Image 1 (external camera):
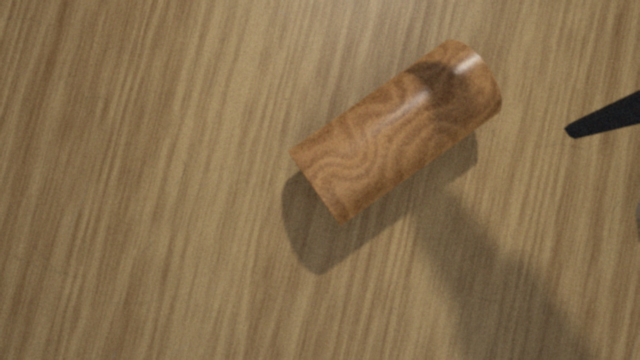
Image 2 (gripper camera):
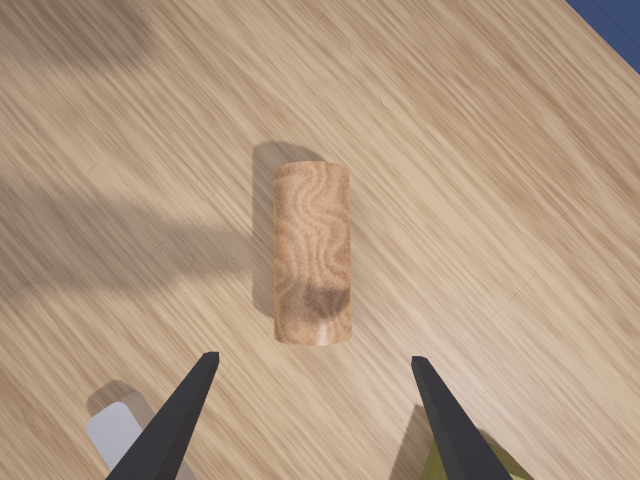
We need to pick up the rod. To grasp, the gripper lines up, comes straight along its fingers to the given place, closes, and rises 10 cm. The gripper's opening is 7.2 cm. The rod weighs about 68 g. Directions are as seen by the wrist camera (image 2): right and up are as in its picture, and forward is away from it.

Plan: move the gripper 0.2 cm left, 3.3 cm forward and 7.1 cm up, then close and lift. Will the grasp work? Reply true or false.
false

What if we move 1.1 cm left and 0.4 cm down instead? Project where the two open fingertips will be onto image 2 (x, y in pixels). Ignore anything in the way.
(190, 365) and (382, 369)

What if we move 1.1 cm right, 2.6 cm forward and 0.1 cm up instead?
(260, 331) and (417, 335)
